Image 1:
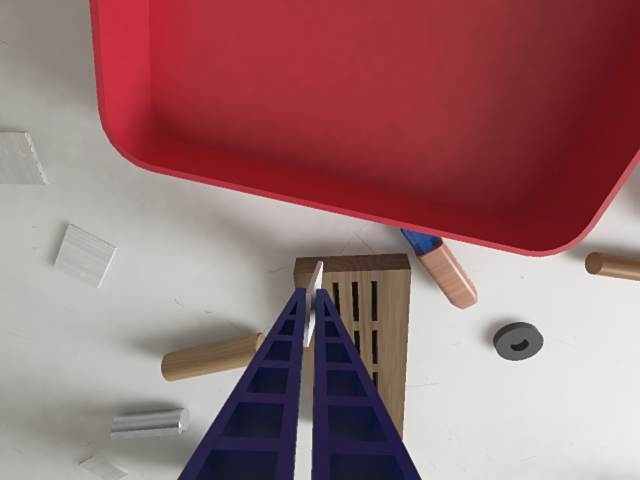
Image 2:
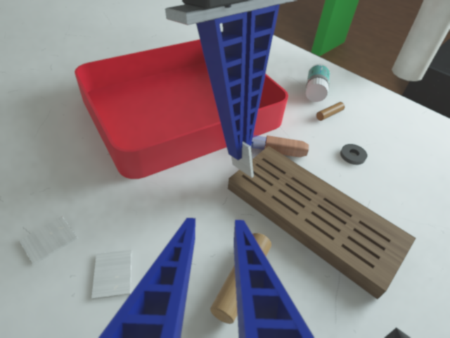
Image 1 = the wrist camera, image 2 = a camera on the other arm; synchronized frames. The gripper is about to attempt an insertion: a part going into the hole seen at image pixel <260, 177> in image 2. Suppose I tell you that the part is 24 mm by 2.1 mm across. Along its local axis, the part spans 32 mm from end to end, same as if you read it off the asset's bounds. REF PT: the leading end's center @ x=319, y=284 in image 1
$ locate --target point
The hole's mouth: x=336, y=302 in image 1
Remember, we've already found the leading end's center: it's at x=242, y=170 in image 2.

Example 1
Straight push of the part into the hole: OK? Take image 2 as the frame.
Not yet. Tilt the part's rear end 11.9° right and 2.4° closer to the camera, pivoting on its leading end. Roll it 7.6° counterclockwise, as seen from its rear end. Shift the part 16 mm right and 1 mm closer to the camera. Then guide it straight in.
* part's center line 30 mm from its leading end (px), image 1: x=307, y=317
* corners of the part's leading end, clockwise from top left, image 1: x=318, y=260, x=323, y=261, x=319, y=307, x=315, y=306
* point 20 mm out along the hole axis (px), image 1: x=336, y=331
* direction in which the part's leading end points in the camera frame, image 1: [0.14, -0.30, 0.94]
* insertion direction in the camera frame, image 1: [0.05, -0.48, 0.88]
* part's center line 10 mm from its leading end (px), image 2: x=241, y=161
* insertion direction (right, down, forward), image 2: [-0.07, 0.68, 0.73]
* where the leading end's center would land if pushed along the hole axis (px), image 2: x=242, y=173
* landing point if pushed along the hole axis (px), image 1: x=319, y=280
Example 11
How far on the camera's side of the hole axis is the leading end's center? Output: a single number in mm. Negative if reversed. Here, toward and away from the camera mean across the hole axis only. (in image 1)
+13
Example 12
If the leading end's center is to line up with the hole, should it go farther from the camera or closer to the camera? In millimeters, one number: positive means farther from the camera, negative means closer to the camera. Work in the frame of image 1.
+13
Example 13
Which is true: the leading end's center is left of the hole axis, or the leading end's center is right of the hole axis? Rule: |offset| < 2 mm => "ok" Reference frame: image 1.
left
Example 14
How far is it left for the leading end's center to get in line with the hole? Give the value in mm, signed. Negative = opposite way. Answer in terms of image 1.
-9
